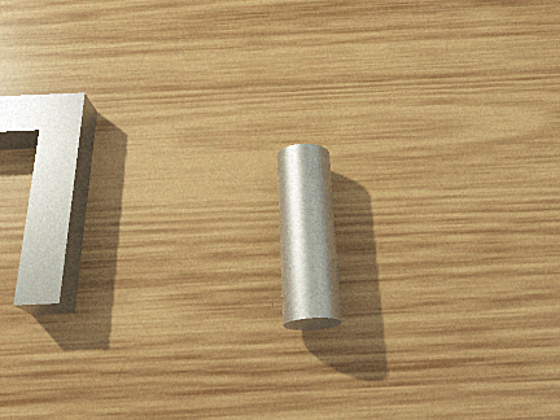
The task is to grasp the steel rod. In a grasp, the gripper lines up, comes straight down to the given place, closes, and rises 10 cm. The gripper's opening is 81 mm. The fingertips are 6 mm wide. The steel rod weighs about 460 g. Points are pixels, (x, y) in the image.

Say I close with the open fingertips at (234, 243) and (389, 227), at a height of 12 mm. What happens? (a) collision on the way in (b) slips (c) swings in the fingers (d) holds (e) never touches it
d
